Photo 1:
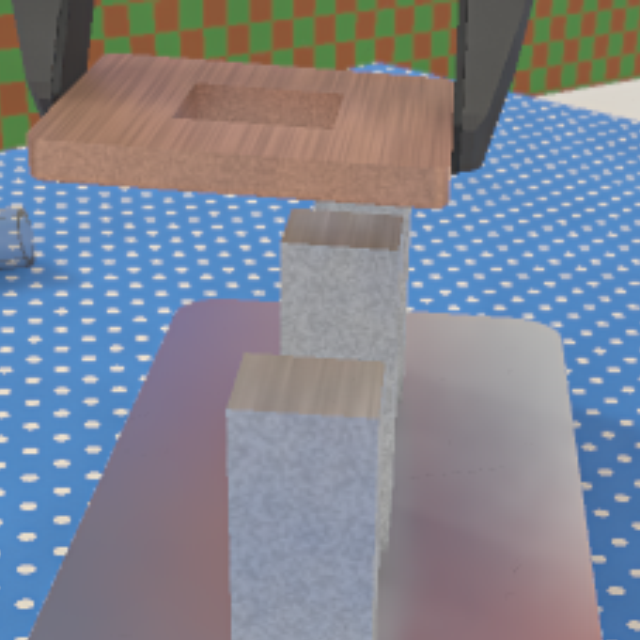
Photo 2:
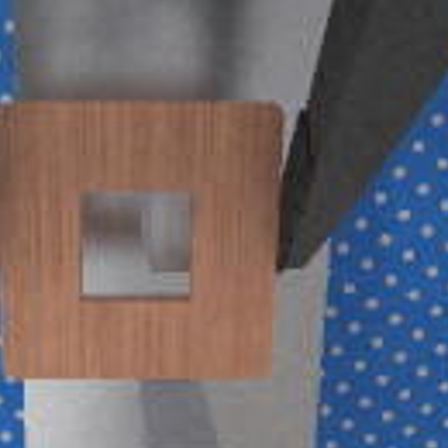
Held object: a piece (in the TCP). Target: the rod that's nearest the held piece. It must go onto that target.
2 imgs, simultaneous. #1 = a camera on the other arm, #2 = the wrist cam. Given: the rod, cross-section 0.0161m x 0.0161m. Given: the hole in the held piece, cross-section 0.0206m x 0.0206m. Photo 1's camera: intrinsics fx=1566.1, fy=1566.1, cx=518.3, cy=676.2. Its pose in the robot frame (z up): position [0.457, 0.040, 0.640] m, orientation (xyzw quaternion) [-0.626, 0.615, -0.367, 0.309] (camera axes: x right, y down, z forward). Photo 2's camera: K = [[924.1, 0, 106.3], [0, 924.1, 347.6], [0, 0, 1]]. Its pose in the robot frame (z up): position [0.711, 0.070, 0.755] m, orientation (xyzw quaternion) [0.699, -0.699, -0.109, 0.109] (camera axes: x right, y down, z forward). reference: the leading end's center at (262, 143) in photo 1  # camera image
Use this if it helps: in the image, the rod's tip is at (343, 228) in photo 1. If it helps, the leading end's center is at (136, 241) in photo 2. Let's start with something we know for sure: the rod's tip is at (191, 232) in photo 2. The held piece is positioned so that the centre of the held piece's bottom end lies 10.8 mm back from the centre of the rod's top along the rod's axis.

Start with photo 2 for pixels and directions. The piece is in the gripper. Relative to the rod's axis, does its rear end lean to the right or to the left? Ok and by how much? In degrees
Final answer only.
0 degrees
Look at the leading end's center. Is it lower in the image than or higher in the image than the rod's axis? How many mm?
Higher, 0.3 mm
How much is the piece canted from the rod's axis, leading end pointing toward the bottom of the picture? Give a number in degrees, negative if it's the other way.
0
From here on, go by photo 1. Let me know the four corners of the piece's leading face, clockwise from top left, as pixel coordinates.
(107, 87), (452, 113), (448, 211), (25, 180)
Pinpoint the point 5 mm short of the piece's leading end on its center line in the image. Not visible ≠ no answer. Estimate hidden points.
(261, 105)
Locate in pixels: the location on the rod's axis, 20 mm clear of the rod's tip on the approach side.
(346, 79)
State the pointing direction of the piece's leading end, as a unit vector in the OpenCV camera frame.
[-0.08, 0.84, 0.53]
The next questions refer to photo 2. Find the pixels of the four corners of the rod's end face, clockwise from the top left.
(151, 192), (232, 192), (229, 271), (150, 271)
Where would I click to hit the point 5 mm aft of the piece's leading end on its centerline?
(137, 246)
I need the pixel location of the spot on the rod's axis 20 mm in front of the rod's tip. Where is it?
(200, 253)
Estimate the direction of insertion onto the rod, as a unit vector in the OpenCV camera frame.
[0.00, -0.31, 0.95]
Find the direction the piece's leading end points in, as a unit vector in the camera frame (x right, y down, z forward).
[0.00, -0.30, 0.95]
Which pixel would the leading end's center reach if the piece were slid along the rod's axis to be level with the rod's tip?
(134, 231)
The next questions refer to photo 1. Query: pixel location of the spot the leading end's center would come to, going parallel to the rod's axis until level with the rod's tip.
(263, 222)
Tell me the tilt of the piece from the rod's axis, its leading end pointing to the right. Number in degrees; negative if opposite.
0
